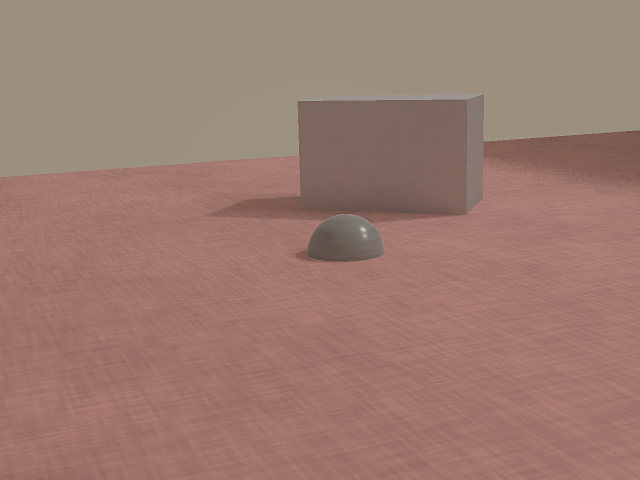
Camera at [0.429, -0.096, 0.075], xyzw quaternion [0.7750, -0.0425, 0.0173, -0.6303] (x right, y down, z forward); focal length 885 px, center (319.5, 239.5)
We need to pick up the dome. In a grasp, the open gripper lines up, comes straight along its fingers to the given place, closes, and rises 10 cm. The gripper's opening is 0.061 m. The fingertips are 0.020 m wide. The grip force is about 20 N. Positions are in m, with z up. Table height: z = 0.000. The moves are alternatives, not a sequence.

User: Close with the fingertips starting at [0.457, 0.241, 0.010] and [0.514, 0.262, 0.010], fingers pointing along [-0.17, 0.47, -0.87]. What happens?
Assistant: A finger hits the dome on the way in.

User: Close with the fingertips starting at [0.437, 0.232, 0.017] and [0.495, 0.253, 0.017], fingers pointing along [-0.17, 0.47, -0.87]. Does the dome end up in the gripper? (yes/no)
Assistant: no
